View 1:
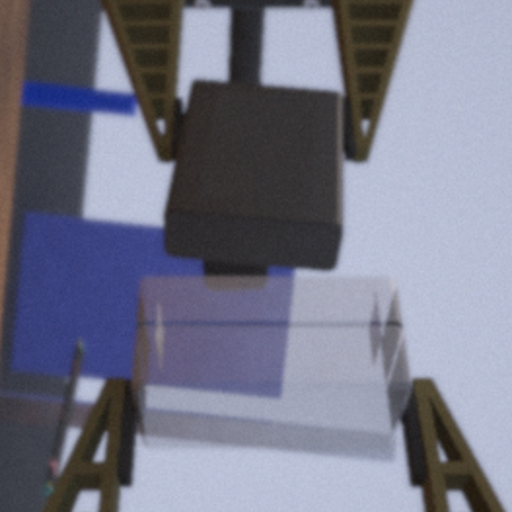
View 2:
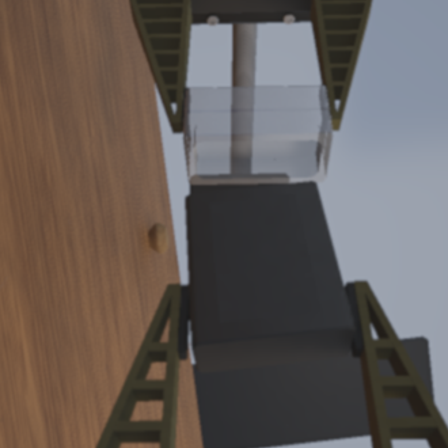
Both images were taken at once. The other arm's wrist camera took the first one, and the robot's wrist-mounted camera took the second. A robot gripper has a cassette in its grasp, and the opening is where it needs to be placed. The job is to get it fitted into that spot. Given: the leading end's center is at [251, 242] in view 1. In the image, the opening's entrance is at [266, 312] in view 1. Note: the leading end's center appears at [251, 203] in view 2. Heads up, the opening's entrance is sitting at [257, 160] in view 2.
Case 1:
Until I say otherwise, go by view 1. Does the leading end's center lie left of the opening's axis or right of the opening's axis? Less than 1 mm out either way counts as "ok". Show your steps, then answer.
Leading end at [251, 242], opening at [266, 312]
Gap along the axis ≈ 23.0 mm
Pushed straight in, it lands at [253, 329]
Its miss has a component of 13.7 px left
Scale that way ≈ 5.09 px/mm
Offset = 13.7 / 5.09 = 2.7 mm
Final answer: Left
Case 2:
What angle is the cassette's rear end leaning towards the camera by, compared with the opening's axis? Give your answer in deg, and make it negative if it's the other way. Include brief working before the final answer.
Leading end at [251, 242]
30 mm back along its center line: [260, 156]
If it were straight, that would be at [250, 148]
The difference has a component of 7.2 px away from the camera
At about 3.21 px/mm, that's 7.2 / 3.21 = 2.2 mm
Its rear end leans asin(2.2 / 30) = 4° that way, so its leading end points towards the camera
Final answer: -4
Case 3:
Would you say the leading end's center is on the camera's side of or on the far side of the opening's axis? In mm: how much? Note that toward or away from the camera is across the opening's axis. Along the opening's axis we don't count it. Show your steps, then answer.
Leading end at [251, 242], opening at [266, 312]
Gap along the axis ≈ 23.0 mm
Pushed straight in, it lands at [253, 329]
Its miss has a component of 15.7 px away from the camera
Scale that way ≈ 3.03 px/mm
Offset = 15.7 / 3.03 = 5.2 mm
Final answer: Far side, 5.2 mm
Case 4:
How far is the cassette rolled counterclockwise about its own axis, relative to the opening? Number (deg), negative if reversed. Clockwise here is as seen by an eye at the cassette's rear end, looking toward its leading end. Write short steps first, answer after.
Across its leading end, its midline runs from [165, 234] to [338, 250]
Matched to the opening, that would run from [165, 237] to [338, 248]
So it's rolled about 2° counterclockwise
Final answer: 2
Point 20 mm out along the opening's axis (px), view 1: [264, 236]
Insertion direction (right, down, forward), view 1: [0.00, 0.81, -0.58]
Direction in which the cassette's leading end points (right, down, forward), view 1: [-0.08, 0.77, -0.64]
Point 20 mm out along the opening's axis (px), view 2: [259, 207]
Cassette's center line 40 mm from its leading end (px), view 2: [268, 317]
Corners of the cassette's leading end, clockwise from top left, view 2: [185, 194], [315, 180], [313, 212], [191, 225]
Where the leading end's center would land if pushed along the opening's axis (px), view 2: [249, 148]
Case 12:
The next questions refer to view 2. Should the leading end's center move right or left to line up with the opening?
Right
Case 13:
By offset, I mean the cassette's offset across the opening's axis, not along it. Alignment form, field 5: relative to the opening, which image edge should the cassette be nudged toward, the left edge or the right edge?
Right edge
